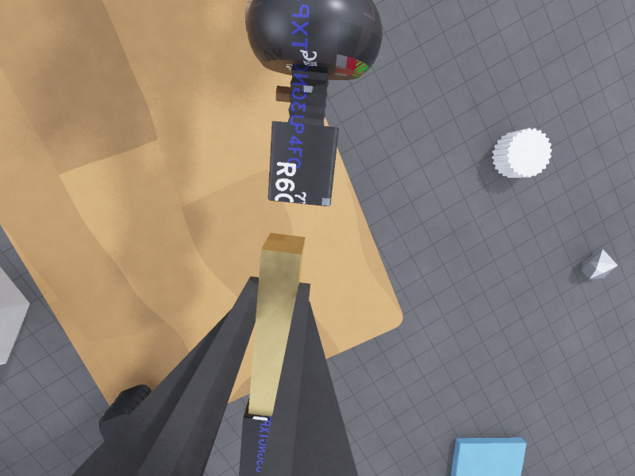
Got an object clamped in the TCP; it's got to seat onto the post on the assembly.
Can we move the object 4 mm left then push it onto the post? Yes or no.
Yes. It's already straight, so go ahead.

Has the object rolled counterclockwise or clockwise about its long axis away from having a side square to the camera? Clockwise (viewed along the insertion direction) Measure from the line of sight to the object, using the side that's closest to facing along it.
clockwise

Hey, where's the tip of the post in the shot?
(284, 242)

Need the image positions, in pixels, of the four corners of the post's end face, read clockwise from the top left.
(270, 232), (305, 237), (301, 254), (261, 249)

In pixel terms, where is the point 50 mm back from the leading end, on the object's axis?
(314, 40)

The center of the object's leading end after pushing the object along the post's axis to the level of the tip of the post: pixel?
(296, 244)

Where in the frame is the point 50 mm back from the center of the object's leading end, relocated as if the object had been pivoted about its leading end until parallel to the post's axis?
(319, 40)

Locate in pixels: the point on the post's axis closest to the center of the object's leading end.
(289, 194)
